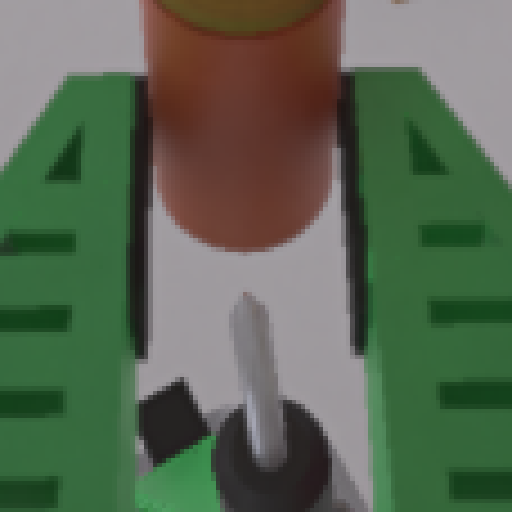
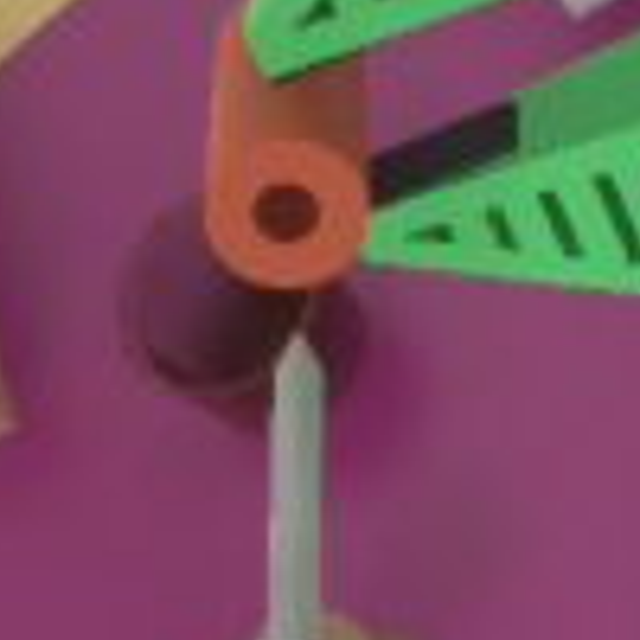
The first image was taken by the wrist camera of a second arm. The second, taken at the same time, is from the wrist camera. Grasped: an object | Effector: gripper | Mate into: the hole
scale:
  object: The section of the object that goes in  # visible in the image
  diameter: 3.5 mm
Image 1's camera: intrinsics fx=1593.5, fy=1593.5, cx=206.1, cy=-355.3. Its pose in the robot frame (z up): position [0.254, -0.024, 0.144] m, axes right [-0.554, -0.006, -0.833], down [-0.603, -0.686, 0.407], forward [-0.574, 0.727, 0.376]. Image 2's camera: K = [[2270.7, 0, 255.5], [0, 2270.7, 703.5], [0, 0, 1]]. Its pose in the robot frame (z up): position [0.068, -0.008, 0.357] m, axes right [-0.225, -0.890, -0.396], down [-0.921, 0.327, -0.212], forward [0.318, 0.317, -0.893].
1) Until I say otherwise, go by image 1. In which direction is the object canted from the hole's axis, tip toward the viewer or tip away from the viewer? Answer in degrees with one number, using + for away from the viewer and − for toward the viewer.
-2
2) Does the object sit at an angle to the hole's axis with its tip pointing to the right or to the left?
Left
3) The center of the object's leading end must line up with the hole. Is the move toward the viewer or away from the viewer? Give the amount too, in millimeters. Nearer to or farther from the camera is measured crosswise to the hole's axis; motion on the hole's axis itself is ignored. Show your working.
Image 1: tip at (245, 294), hole at (243, 166)
Image 2: tip at (299, 333), hole at (286, 214)
Let g be the gap along the axis, d the offset away from image 1's camera, and s the offset to the right in image 1
s ≈ 0.1 mm
In image 1 it looks 10.0 mm out along the axis: 0.48 g - 0.88 d = 10.0
In image 2 it looks 8.6 mm out along the axis: 0.49 g + 0.42 d + 0.76 s = 8.6
Solving: g = 18.5 mm, d = -1.3 mm
=> Away, 1.3 mm
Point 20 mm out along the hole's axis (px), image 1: (244, 287)
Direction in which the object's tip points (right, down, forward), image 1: [-0.08, -0.70, -0.71]
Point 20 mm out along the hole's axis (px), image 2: (283, 351)
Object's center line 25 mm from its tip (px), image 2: (295, 560)
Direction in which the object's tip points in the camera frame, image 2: [0.02, -0.71, 0.70]
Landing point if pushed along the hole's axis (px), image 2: (301, 208)
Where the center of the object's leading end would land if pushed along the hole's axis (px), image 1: (244, 182)
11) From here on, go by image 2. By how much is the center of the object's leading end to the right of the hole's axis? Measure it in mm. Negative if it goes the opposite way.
1.2
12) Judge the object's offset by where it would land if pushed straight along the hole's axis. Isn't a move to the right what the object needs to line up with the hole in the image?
No
